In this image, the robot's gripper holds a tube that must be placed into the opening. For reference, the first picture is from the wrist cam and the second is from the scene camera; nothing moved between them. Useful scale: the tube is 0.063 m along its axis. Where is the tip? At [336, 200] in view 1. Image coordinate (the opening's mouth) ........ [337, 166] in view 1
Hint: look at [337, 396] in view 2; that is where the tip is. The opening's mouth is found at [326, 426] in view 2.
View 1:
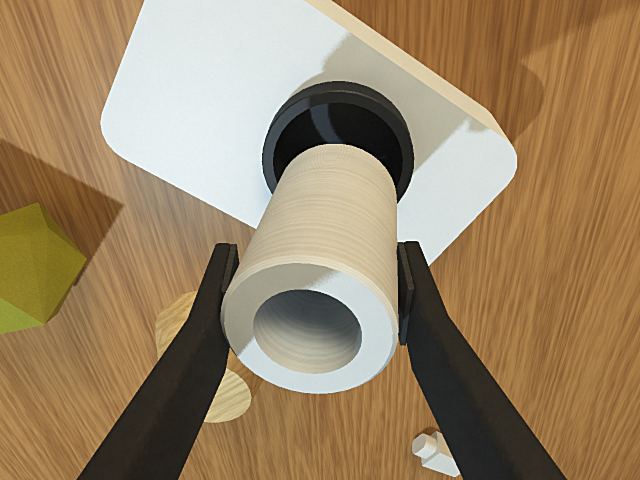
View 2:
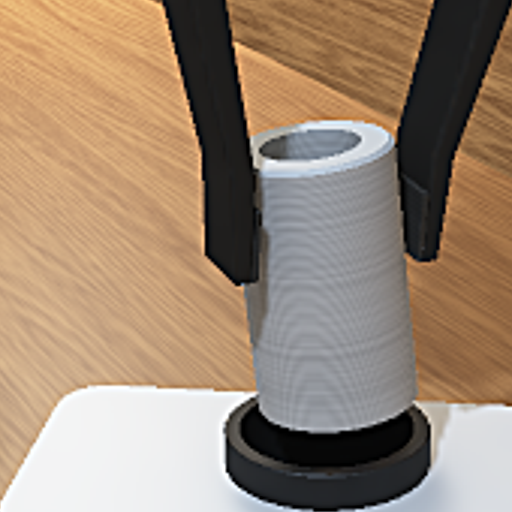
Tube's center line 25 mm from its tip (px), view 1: [327, 241]
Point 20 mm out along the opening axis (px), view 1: [335, 196]
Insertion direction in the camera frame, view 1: [0.05, -0.56, 0.82]
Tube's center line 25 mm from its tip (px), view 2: [327, 299]
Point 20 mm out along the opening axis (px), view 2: [325, 351]
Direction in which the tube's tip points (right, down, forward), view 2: [0.14, 0.92, 0.36]
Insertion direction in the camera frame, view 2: [0.06, 0.92, 0.39]
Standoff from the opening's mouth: 11.1 mm
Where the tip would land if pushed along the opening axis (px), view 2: [338, 437]
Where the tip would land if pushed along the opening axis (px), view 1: [337, 184]
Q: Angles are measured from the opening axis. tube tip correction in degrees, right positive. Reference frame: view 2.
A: -5
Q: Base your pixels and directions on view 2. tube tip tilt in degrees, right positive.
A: 5
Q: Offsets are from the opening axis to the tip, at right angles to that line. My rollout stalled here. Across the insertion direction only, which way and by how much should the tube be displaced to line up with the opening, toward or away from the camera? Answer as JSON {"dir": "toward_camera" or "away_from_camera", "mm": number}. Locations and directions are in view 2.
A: {"dir": "away_from_camera", "mm": 6.0}
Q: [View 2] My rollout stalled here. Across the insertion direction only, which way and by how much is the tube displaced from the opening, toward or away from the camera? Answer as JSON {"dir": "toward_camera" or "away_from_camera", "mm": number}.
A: {"dir": "toward_camera", "mm": 6.0}
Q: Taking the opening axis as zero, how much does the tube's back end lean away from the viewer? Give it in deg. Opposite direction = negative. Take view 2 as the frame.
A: 1
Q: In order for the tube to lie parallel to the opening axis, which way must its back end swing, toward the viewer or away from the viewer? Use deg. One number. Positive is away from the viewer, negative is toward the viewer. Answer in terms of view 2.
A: -1
